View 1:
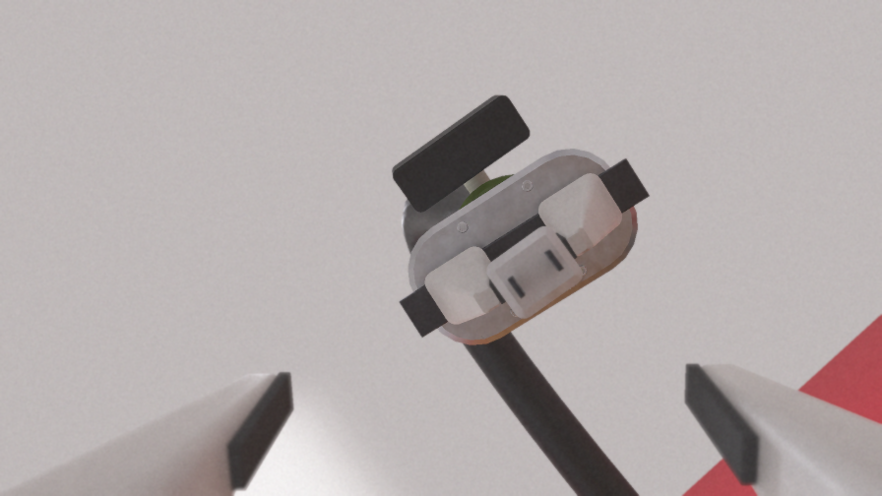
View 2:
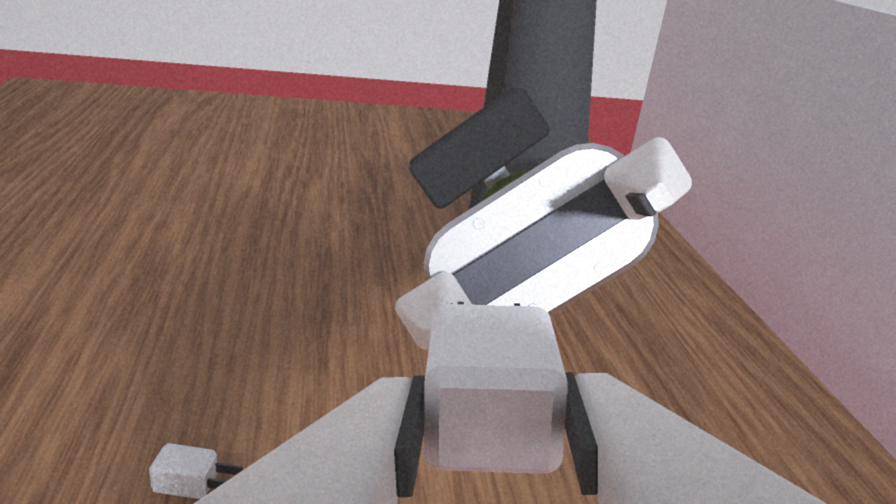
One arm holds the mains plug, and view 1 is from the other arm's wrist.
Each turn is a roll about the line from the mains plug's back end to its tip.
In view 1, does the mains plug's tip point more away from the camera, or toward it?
toward

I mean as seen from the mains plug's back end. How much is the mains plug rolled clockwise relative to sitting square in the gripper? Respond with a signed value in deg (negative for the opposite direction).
3.5
